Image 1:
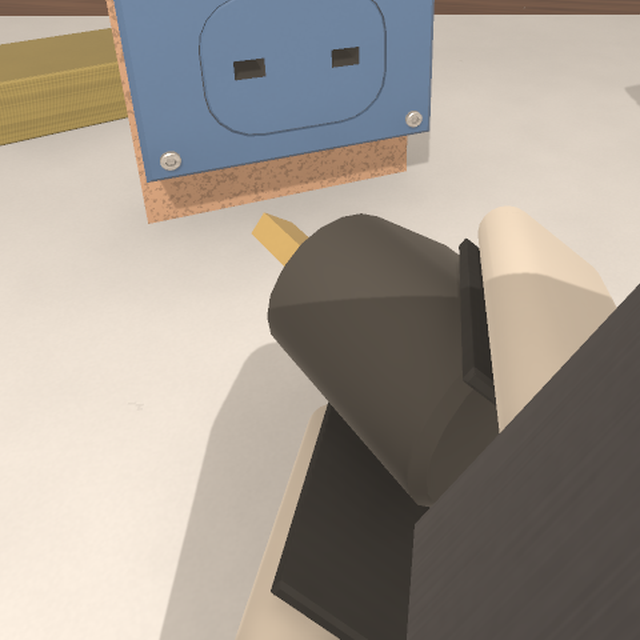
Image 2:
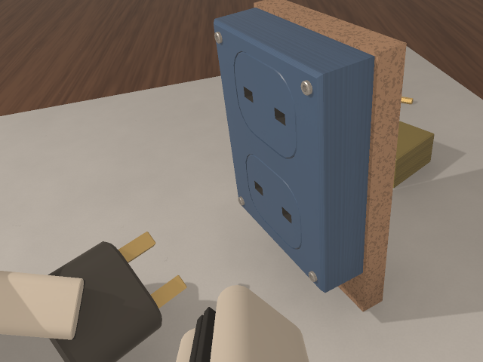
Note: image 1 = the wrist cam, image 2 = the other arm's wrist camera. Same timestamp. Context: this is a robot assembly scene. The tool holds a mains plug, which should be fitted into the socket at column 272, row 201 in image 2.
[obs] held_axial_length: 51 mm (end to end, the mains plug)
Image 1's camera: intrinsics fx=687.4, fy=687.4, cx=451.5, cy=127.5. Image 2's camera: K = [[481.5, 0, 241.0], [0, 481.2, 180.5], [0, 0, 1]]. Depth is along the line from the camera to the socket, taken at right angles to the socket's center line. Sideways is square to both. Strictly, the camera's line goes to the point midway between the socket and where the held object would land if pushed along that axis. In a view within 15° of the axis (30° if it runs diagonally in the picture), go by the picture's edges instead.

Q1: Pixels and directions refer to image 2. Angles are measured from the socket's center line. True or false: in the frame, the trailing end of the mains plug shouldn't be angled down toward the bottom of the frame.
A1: True

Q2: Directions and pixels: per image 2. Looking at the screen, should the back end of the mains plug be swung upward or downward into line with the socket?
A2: upward

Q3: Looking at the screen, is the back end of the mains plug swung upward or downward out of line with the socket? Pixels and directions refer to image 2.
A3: downward

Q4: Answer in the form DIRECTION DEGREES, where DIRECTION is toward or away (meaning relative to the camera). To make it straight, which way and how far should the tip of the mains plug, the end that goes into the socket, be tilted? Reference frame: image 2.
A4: toward 11

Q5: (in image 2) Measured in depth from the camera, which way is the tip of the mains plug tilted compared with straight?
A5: Away from the camera

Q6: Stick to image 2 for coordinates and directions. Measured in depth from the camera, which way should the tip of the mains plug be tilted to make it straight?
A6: Toward the camera

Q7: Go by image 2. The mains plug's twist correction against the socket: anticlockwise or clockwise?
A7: The twist correction is anticlockwise.

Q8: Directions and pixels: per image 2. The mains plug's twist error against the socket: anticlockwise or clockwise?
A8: The twist error is clockwise.

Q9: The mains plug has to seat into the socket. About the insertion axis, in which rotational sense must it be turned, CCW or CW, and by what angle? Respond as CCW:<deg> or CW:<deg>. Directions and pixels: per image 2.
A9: CCW:40

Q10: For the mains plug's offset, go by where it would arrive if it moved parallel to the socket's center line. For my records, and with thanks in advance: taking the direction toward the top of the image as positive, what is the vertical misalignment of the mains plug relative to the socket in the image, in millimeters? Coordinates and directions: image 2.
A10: -4 mm

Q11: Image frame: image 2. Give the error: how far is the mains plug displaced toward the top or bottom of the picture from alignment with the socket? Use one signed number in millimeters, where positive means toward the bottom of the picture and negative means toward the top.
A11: +4 mm

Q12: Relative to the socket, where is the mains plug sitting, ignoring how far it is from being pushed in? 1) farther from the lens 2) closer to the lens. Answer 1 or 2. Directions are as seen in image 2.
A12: 1

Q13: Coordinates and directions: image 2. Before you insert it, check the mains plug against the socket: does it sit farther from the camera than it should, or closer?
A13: Farther
